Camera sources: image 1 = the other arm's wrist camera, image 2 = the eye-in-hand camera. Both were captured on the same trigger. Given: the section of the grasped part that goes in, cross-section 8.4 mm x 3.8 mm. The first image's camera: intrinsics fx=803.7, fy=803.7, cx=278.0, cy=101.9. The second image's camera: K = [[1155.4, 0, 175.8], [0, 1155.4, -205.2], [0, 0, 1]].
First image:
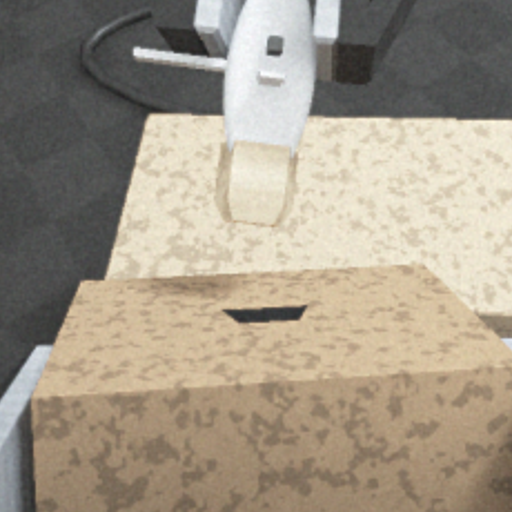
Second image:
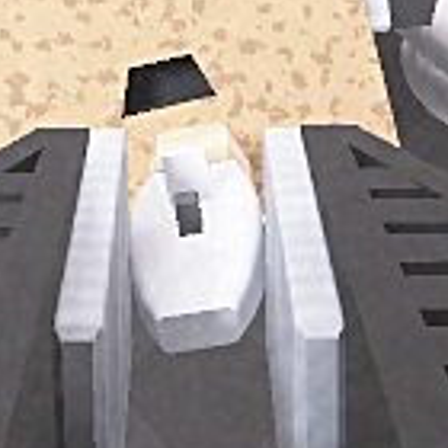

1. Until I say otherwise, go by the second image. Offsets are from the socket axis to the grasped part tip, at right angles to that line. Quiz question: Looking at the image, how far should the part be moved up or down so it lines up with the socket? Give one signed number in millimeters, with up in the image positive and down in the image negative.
+4.1 mm
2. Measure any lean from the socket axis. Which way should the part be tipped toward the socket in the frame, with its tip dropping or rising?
dropping
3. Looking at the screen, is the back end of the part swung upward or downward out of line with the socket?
downward
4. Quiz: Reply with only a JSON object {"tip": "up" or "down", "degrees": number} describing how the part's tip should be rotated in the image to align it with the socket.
{"tip": "down", "degrees": 18}
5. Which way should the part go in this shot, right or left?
It should go left.
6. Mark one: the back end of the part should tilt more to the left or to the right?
right
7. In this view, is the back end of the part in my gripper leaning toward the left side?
Yes
